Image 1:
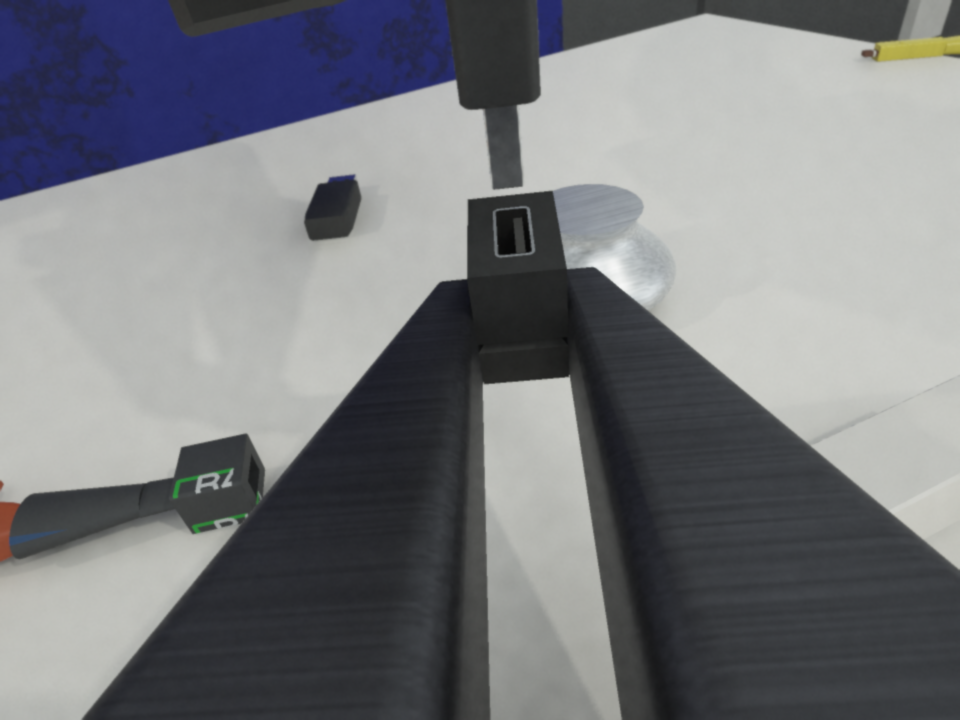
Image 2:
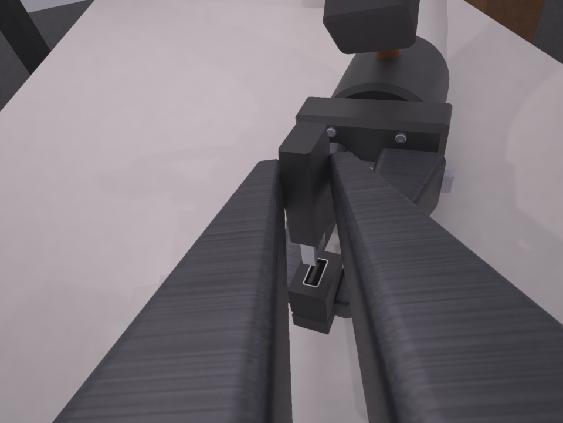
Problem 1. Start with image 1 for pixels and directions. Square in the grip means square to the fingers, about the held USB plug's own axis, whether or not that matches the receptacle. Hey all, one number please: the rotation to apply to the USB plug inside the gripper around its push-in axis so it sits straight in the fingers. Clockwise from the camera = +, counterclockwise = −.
-22.6°

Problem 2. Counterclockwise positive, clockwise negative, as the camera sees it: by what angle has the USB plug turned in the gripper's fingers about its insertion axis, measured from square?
-22.6°
